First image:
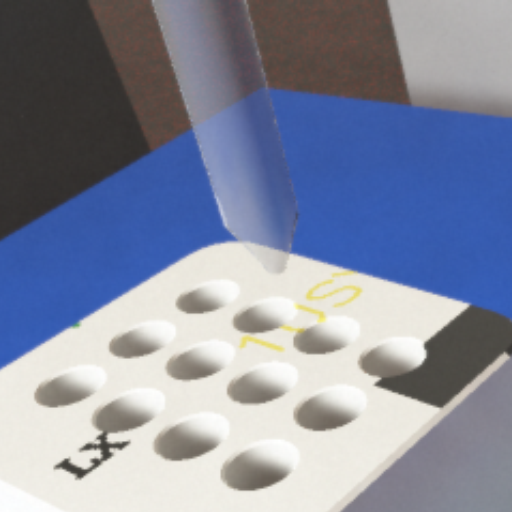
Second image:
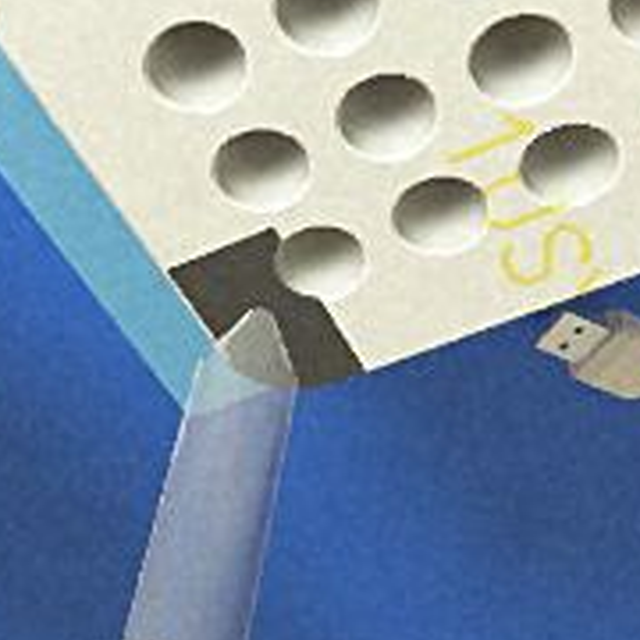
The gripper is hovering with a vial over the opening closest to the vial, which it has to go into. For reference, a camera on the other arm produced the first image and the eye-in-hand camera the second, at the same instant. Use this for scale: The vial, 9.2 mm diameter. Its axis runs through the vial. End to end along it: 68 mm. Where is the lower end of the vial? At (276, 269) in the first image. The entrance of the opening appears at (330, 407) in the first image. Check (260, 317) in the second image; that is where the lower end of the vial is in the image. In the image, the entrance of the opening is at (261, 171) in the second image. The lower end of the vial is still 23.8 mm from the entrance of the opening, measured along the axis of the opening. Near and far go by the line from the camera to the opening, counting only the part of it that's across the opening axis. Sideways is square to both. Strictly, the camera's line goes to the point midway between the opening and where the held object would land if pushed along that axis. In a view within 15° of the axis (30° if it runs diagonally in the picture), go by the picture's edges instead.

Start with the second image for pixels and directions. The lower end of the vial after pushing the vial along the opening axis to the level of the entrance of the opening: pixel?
(258, 167)

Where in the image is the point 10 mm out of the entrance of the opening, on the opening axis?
(263, 230)

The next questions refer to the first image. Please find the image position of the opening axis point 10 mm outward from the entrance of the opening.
(310, 352)

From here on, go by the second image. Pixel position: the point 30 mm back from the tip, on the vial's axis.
(200, 575)

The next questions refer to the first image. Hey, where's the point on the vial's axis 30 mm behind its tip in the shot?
(212, 46)

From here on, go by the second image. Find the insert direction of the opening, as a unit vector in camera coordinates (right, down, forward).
[0.03, -0.67, 0.74]

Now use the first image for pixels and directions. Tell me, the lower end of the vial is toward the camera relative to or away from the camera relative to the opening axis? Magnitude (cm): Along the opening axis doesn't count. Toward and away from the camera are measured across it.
toward, 0.04 cm

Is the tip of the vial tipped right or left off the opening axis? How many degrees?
left, 3.2 degrees

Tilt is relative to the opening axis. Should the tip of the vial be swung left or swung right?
It should be swung right.

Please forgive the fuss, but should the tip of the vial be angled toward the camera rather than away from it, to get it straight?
Yes

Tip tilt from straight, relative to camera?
9.3° away from the camera.

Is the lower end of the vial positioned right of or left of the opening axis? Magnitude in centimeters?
left, 0.05 cm

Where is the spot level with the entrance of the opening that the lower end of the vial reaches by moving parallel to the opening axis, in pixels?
(327, 409)
